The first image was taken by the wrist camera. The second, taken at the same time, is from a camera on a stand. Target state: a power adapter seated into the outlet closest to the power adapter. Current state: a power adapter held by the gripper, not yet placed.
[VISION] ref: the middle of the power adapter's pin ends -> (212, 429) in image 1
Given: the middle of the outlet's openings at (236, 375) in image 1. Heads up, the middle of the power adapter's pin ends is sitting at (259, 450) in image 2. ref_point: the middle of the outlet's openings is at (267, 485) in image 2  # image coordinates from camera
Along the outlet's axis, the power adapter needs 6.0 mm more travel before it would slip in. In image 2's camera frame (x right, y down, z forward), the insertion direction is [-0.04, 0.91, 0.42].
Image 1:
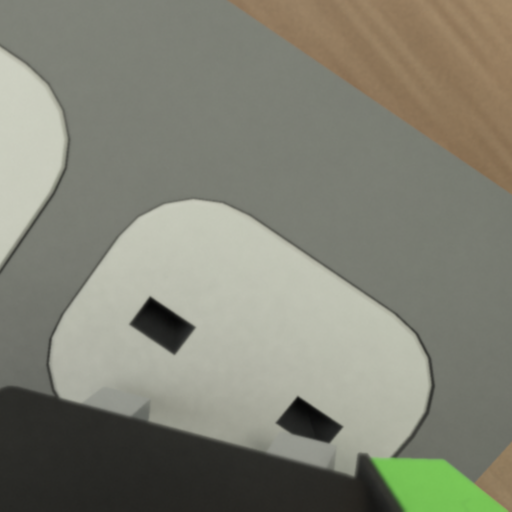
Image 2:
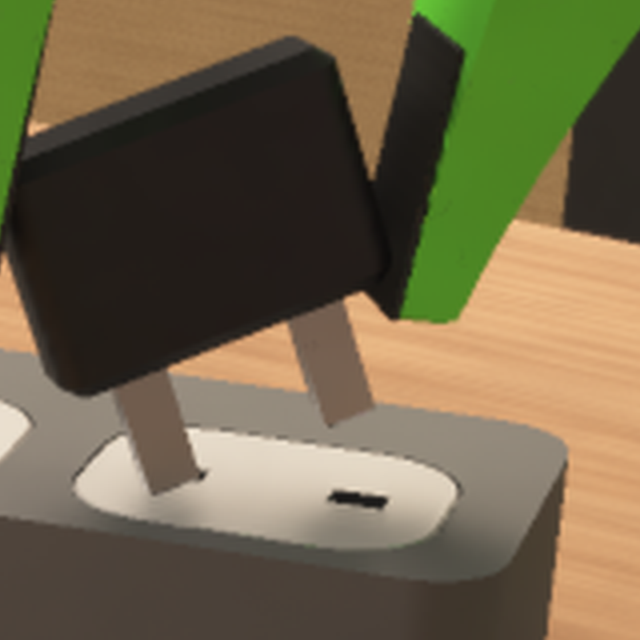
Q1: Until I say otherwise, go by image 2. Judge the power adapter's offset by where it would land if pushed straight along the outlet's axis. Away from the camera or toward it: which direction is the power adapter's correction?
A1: Away from the camera.
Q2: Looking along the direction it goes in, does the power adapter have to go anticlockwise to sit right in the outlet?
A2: No
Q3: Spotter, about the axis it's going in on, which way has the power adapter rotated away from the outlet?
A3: Counterclockwise
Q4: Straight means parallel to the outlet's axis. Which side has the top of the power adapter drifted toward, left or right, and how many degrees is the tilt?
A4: Left, 21°
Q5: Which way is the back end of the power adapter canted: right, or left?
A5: It's canted left.
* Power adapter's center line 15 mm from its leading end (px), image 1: (169, 480)
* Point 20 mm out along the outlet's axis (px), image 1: (250, 460)
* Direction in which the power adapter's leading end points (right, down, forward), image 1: [0.44, -0.08, 0.89]
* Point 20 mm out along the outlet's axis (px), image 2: (281, 323)
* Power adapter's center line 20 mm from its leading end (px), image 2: (211, 293)
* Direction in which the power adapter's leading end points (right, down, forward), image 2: [0.32, 0.87, 0.38]
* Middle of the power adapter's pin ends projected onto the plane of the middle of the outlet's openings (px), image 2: (255, 499)
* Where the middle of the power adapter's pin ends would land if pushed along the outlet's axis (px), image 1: (210, 405)
